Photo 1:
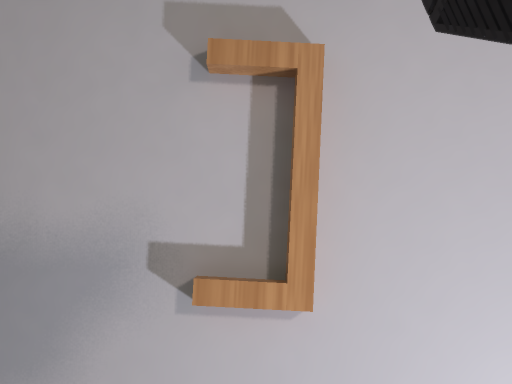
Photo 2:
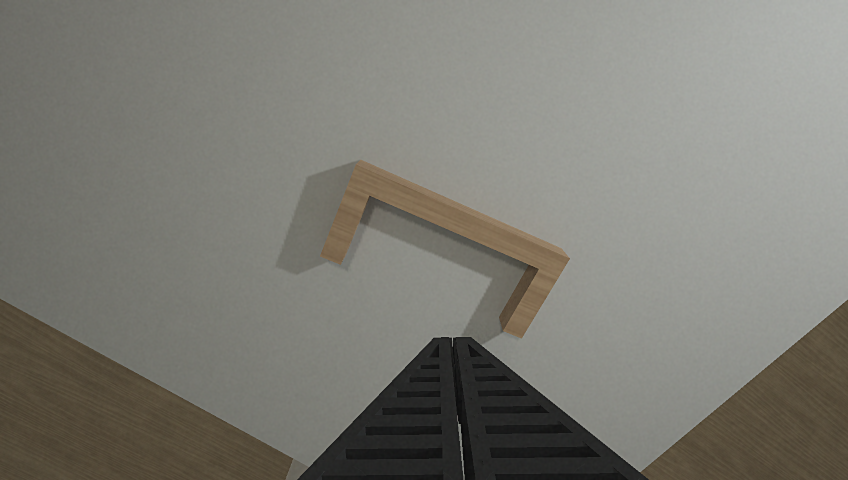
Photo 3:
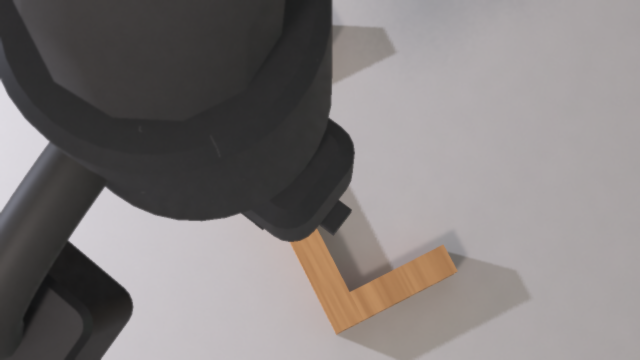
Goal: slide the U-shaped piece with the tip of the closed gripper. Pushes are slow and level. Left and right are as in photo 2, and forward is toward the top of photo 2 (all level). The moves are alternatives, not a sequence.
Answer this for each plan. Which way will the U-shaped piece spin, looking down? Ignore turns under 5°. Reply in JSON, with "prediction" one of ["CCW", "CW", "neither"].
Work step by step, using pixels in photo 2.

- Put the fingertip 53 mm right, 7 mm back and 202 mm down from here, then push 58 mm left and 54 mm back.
Center of mass: [451, 236]
Path: [514, 194] to [431, 265]
Looking along the push, its line passes 5 mm left of the center of mass.
Pushing on the left turns it clockwise.
Answer: {"prediction": "CW"}

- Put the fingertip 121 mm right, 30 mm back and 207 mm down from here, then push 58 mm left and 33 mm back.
Center of mass: [451, 236]
Path: [603, 223] to [521, 265]
Looking along the push, its line passes 47 mm left of the center of mass.
Pushing on the left turns it clockwise.
Answer: {"prediction": "CW"}

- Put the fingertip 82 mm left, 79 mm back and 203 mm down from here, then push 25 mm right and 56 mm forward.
Center of mass: [451, 236]
Path: [330, 285] to [359, 214]
Looking along the push, its line passes 68 mm left of the center of mass.
Pushing on the left turns it clockwise.
Answer: {"prediction": "CW"}

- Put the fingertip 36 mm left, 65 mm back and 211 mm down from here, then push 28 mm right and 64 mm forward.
Center of mass: [451, 236]
Path: [391, 264] to [428, 183]
Looking along the push, its line passes 32 mm left of the center of mass.
Pushing on the left turns it clockwise.
Answer: {"prediction": "CW"}

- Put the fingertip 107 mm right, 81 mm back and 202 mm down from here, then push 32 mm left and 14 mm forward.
Center of mass: [451, 236]
Path: [578, 289] to [537, 272]
Looking along the push, its line passes 2 mm right of the center of mass.
That leaves almost no lever to turn it.
Answer: {"prediction": "neither"}
